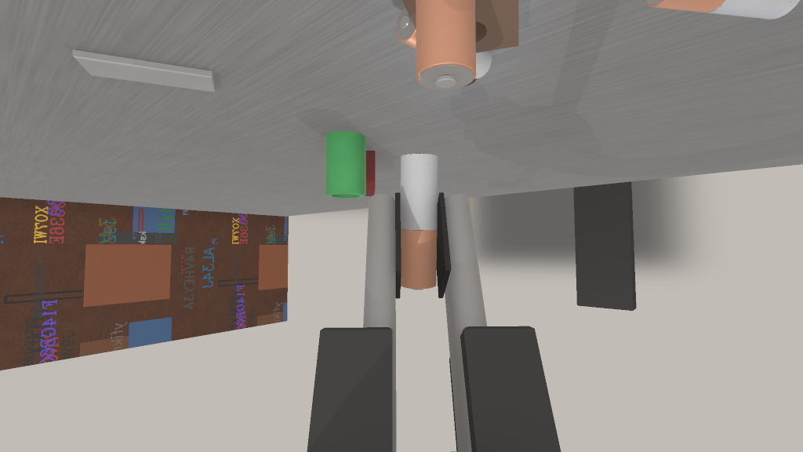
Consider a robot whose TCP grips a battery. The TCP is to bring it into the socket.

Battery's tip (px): [419, 155]
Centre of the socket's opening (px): [463, 33]
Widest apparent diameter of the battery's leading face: 37 px
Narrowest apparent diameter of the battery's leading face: 6 px
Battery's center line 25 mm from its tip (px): [418, 221]
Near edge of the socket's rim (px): [465, 20]
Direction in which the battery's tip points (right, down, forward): [0.01, -1.00, -0.04]
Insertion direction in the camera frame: [0.00, -1.00, 0.06]
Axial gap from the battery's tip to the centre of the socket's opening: 35.1 mm
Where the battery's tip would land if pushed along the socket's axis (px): [418, 66]
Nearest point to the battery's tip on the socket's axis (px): [465, 139]
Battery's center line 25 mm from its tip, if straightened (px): [419, 220]
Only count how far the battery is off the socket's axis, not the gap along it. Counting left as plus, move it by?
-15.9 mm
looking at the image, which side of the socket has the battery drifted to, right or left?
left
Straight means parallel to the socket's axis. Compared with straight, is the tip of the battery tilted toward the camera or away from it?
The tip is tilted 6° toward the camera.
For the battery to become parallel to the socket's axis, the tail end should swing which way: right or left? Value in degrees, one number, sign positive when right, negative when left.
1
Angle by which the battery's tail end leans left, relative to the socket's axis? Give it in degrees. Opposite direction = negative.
1
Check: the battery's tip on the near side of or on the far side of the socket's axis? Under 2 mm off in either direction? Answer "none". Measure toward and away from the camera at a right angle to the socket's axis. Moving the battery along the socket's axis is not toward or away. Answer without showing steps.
Far side
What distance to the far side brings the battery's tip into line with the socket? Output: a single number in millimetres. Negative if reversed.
-20.1
